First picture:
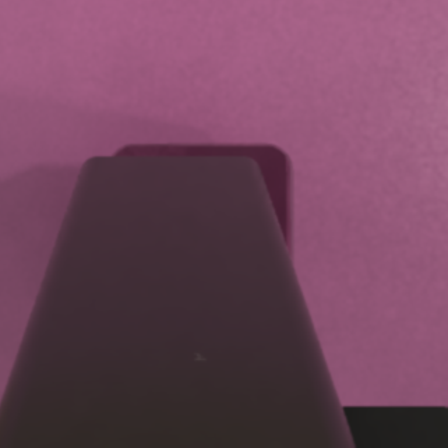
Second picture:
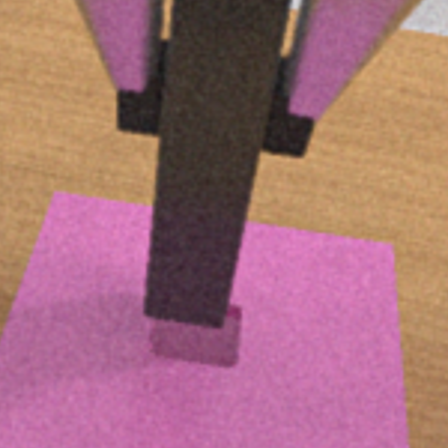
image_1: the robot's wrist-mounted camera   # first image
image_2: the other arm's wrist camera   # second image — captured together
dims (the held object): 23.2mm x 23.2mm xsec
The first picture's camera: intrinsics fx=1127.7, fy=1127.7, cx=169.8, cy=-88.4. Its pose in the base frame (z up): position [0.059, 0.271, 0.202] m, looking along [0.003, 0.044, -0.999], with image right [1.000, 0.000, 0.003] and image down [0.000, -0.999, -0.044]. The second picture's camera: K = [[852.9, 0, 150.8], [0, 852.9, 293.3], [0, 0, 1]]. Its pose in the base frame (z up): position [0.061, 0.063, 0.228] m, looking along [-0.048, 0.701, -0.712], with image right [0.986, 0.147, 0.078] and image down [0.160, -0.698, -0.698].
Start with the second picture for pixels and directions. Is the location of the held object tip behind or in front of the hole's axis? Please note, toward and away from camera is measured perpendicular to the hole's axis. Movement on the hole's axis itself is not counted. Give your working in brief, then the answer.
The second picture: leading end at x=187, y=295, hole at x=196, y=329
The first picture: leading end at x=170, y=243, hole at x=200, y=237
Let g be the gap along the axis, d the offset away from the second picture's camera, and s the offset to the right in the second picture
s ≈ -4.2 mm
In the second picture it looks 9.1 mm out along the axis: 0.68 g + 0.73 d + 0.01 s = 9.1
In the first picture it looks 0.3 mm out along the axis: 0.24 g - 0.96 d + 0.12 s = 0.3
Solving: g = 11.3 mm, d = 2.0 mm
Answer: behind

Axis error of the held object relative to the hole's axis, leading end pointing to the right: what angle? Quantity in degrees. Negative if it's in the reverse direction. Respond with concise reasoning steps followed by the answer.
Leading end at x=187, y=295
50 mm back along its center line: x=208, y=157
If it were straight, that would be at x=209, y=151
The difference has a component of 0.6 px to the left
At about 4.14 px/mm, that's 0.6 / 4.14 = 0.1 mm
Its tail end leans asin(0.1 / 50) = 0° that way
Answer: 0

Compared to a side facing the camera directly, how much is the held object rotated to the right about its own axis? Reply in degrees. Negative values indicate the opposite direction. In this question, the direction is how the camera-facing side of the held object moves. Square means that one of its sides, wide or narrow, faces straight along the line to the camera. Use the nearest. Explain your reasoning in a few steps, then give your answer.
Across its leading end, its midline runs from x=151, y=289 to x=223, y=301
Square to the camera, that would run from x=151, y=289 to x=223, y=300
So it's rolled about 1° to the left
Answer: -1

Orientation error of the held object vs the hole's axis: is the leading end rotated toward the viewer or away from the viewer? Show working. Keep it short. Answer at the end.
Leading end at x=187, y=295
50 mm back along its center line: x=208, y=157
If it were straight, that would be at x=209, y=151
The difference has a component of 5.9 px toward the viewer
At about 2.45 px/mm, that's 5.9 / 2.45 = 2.4 mm
Its tail end leans asin(2.4 / 50) = 3° that way, so its leading end points away from the viewer
Answer: away

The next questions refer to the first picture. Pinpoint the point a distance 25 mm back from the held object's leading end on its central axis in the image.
x=170, y=313

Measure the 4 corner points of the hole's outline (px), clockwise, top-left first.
x=109, y=146, x=290, y=146, x=291, y=329, x=109, y=329

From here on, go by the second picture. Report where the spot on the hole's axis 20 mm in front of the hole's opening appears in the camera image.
x=205, y=280

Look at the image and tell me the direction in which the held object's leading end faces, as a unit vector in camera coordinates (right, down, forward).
[-0.07, 0.66, 0.74]

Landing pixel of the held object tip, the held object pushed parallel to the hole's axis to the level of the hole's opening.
x=183, y=322

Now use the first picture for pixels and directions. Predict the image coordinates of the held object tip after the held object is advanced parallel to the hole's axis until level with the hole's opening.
x=170, y=223

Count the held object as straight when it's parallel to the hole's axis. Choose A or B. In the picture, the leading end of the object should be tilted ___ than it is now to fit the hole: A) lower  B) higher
A

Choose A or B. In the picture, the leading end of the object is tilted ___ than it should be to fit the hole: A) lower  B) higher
B
